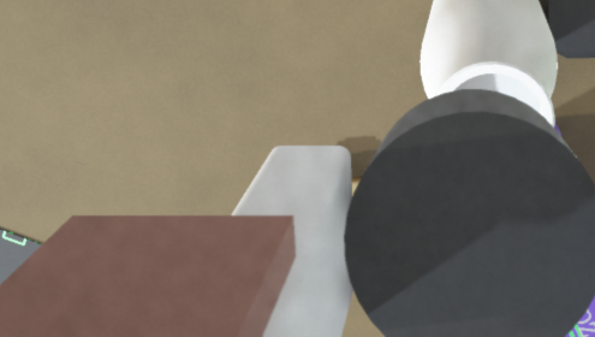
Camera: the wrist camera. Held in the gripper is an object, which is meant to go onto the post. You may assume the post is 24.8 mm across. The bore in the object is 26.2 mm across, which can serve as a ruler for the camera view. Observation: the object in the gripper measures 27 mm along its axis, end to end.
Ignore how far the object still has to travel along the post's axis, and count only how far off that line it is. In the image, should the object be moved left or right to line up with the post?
Right
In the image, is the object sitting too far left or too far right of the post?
Left
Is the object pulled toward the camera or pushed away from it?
pulled
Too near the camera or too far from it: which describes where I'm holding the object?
Too near the camera.
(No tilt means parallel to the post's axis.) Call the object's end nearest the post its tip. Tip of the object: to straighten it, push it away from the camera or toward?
Toward
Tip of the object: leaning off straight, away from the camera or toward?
Away
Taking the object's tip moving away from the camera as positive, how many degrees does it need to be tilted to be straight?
-11°
